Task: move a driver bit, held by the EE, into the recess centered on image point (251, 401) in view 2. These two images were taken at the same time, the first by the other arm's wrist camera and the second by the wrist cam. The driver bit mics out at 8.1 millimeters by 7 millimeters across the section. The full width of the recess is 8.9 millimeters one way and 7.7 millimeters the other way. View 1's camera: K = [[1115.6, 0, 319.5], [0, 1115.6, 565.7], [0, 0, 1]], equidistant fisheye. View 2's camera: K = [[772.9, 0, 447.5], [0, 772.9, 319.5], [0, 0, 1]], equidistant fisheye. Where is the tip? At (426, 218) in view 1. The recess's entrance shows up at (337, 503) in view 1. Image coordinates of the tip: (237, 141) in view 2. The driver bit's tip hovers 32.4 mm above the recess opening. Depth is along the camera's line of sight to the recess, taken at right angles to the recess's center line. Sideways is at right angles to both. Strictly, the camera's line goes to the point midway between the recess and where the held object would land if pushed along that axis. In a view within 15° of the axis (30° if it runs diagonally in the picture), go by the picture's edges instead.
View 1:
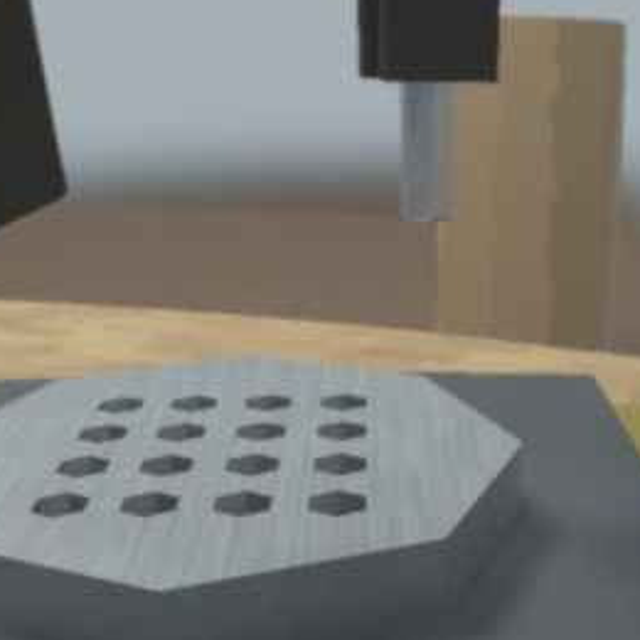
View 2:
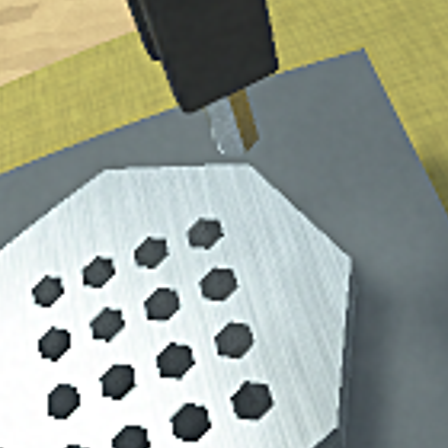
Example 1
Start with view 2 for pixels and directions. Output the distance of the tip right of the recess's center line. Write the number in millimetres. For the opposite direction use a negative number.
16.3
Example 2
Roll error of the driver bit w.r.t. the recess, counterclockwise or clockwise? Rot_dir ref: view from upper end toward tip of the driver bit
Counterclockwise
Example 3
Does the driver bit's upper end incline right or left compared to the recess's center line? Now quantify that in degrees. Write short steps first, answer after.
Tip at (237, 141)
10 mm back along its center line: (224, 102)
If it were straight, that would be at (224, 102)
The difference has a component of 0.0 px right
At about 5.97 px/mm, that's 0.0 / 5.97 = 0.0 mm
Its upper end leans asin(0.0 / 10) = 0° that way
Answer: 0°
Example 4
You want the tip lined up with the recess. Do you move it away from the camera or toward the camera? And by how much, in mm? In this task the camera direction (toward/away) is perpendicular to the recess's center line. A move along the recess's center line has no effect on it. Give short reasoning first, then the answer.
View 2: tip at (237, 141), recess at (251, 401)
View 1: tip at (426, 218), recess at (337, 503)
Let g be the gap along the axis, d the offset away from view 2's camera, and s the offset to the right in view 2
s ≈ 16.3 mm
In view 2 it looks 40.7 mm out along the axis: 0.44 g + 0.89 d - 0.11 s = 40.7
In view 1 it looks 42.9 mm out along the axis: 0.91 g + 0.41 d + 0.03 s = 42.9
Solving: g = 32.3 mm, d = 31.8 mm
Answer: 31.8 mm toward
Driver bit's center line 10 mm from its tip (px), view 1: (427, 153)
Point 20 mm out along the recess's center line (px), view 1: (335, 358)
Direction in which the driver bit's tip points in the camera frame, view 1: [0.02, 0.89, 0.46]
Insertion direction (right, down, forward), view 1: [0.02, 0.89, 0.46]
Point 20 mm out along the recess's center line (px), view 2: (224, 355)
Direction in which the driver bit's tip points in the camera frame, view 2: [0.00, 0.47, 0.88]
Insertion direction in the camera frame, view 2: [0.00, 0.47, 0.88]
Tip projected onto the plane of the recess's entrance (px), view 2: (271, 243)
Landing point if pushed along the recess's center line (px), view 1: (424, 418)
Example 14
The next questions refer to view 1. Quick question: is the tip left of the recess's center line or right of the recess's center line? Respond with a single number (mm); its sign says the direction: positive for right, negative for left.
12.6
